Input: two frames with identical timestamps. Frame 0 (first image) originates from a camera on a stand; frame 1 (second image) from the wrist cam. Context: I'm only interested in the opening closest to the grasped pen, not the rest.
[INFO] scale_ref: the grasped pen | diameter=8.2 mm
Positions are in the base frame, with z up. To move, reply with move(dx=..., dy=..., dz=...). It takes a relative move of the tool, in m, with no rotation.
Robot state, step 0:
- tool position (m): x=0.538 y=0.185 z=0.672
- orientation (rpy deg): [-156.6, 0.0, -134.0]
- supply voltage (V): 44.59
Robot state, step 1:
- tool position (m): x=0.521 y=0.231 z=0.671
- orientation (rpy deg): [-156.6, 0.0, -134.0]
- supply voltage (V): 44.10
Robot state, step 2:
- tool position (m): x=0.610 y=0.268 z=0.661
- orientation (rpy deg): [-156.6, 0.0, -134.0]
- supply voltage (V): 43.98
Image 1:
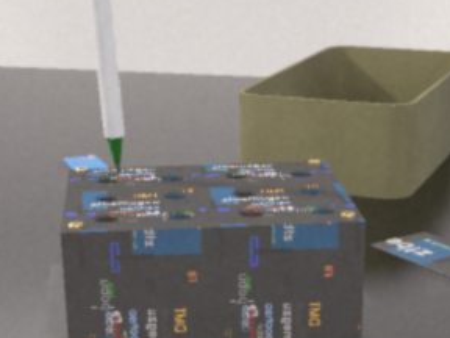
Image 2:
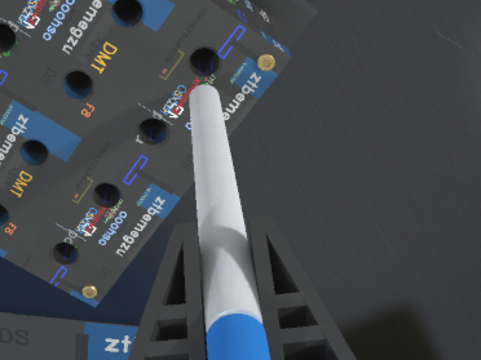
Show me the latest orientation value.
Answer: [-156.6, 0.0, -134.0]
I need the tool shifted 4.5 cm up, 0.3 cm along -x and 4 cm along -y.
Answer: move(dx=-0.003, dy=-0.040, dz=0.045)
